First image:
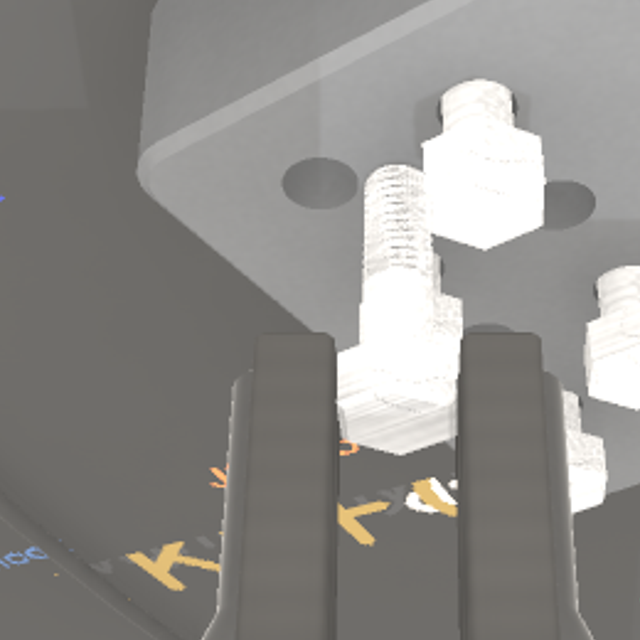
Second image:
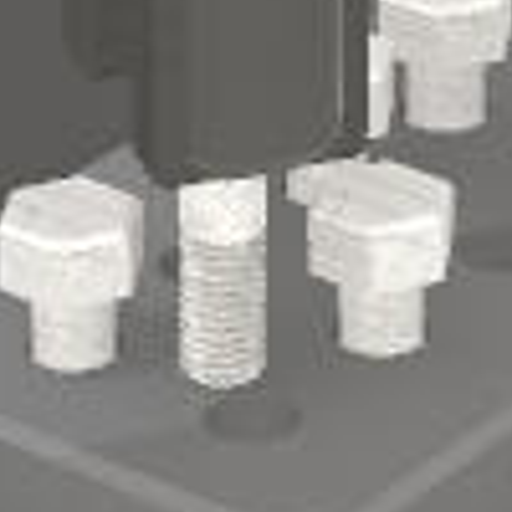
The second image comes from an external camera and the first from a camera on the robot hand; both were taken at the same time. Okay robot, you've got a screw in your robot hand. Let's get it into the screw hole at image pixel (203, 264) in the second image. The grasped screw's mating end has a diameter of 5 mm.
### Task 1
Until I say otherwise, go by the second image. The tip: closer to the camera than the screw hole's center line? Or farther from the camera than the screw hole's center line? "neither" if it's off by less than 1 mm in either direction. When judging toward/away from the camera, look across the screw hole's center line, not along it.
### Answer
closer
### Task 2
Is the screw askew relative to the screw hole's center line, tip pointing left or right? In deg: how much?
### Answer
left, 1 deg
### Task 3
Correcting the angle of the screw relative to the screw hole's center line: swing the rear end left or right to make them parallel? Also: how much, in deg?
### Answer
left, 1 deg
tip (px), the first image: [397, 185]
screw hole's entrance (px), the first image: [558, 205]
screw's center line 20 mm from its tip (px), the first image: [397, 415]
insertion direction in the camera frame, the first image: [-0.03, -0.84, 0.55]
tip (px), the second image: [222, 366]
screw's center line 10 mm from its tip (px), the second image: [222, 217]
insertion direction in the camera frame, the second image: [0.05, 0.84, 0.53]
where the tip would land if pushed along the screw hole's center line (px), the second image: [222, 369]
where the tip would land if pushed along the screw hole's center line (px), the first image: [397, 183]
